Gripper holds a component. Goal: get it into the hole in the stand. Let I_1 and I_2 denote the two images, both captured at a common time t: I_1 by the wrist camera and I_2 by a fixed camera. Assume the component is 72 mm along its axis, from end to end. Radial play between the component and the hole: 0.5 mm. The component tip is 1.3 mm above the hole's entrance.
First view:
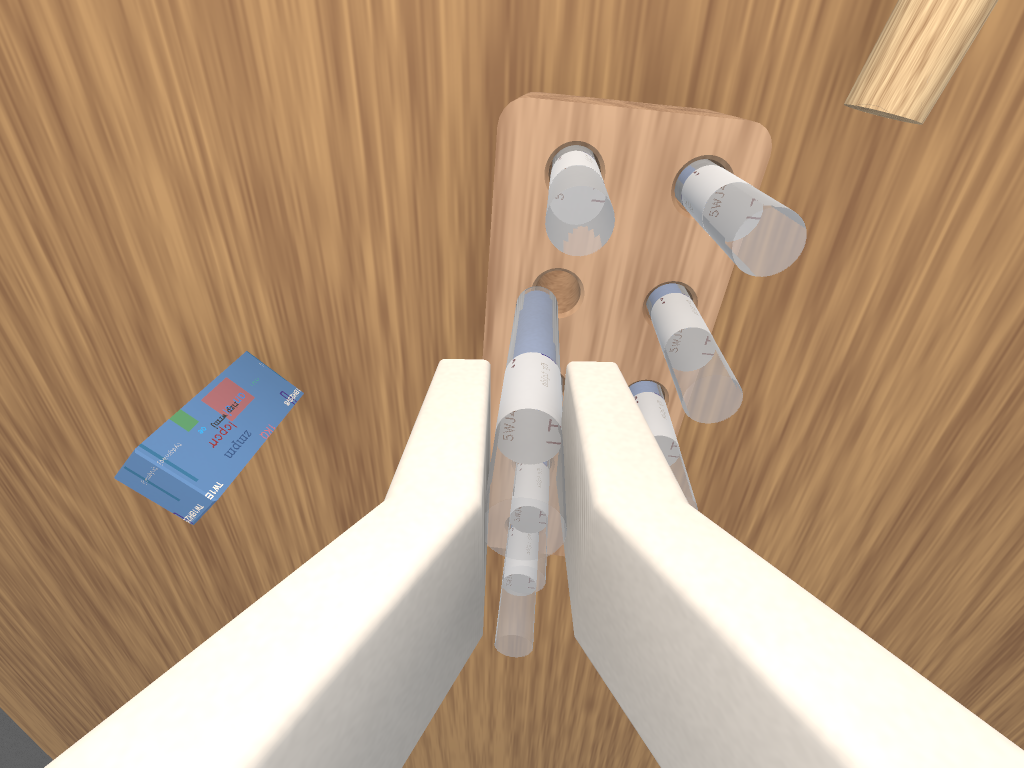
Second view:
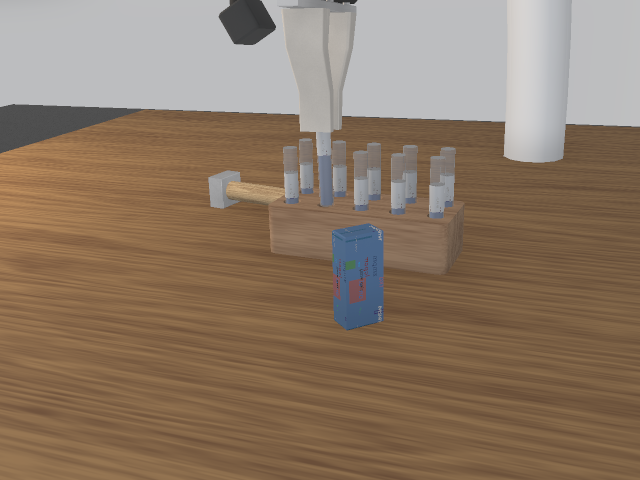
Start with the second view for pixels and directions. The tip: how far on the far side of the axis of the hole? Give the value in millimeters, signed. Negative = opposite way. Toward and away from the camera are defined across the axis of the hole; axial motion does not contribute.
-5.3
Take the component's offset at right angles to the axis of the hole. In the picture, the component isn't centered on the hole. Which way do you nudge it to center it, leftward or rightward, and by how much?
Leftward, 0.8 mm
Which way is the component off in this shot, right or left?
It's off to the right.
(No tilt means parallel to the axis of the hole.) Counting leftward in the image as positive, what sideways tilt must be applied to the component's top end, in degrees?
-1.7°
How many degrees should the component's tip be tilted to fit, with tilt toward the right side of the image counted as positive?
-1.7°
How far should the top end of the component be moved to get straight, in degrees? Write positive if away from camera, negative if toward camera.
-1.9°
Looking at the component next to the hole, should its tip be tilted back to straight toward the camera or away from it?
Its tip should be tilted back away from the camera.
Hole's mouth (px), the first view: (557, 293)
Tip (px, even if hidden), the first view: (536, 304)
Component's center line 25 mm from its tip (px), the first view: (534, 350)
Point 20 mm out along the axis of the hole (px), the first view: (556, 330)
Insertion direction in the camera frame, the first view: [0.09, -0.53, 0.85]
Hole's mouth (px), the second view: (326, 204)
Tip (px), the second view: (327, 205)
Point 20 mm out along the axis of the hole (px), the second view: (325, 177)
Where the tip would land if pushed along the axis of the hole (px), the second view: (327, 206)
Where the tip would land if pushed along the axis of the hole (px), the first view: (537, 302)
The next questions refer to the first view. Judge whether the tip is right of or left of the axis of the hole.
Left
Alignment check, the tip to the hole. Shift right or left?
Right
